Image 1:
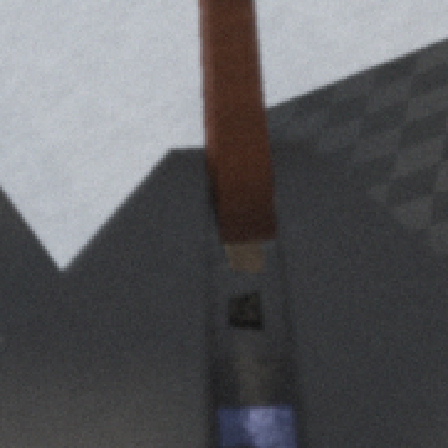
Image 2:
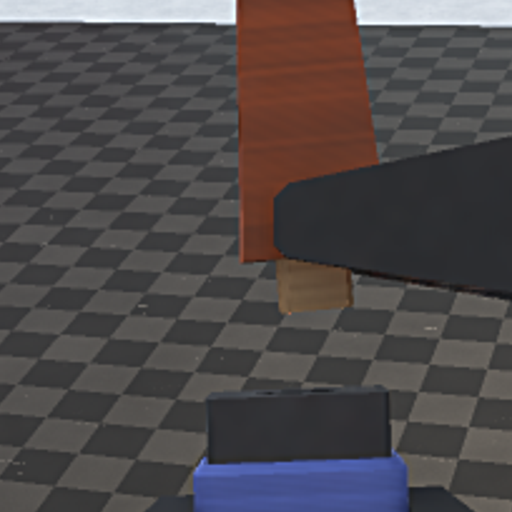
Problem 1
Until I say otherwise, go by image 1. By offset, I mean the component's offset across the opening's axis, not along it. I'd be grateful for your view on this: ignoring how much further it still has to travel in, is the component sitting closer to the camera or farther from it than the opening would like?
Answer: closer
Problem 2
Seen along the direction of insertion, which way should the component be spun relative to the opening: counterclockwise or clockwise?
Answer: It should be spun clockwise.
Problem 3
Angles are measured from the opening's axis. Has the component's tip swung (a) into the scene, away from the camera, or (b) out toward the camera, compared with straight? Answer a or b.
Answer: b
